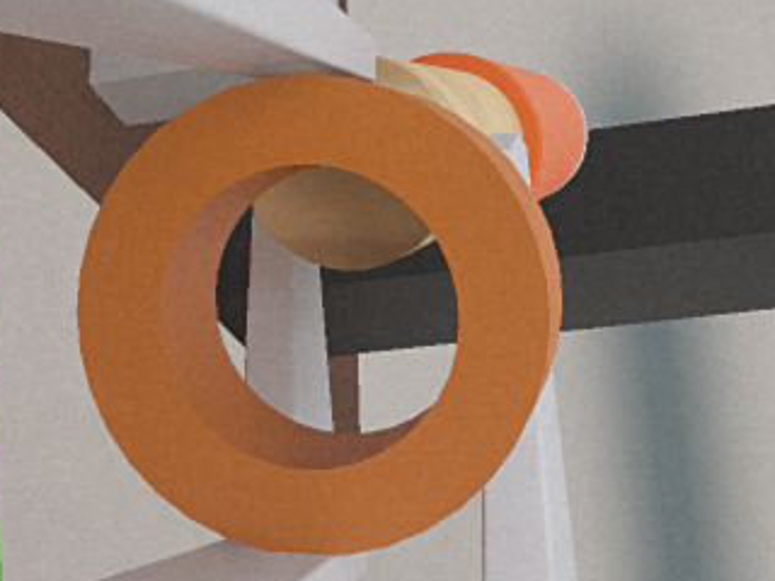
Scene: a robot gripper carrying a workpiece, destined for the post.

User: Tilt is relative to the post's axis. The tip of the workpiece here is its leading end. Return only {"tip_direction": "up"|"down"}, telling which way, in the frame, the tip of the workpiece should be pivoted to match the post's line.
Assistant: {"tip_direction": "up"}
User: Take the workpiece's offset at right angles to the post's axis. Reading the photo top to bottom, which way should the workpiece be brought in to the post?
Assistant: Toward the top
